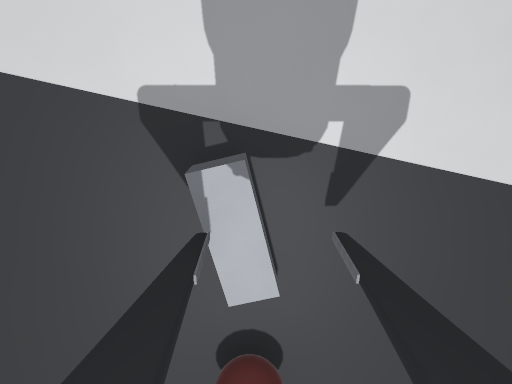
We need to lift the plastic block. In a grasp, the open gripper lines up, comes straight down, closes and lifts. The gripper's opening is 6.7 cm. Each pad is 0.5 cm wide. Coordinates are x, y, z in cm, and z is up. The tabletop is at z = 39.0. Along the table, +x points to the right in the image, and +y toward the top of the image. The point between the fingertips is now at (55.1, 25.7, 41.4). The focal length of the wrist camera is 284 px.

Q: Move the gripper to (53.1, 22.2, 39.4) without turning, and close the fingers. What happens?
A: It's held firmly, and lifts cleanly.

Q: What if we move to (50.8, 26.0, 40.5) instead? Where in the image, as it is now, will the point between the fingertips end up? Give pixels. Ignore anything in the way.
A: (194, 223)
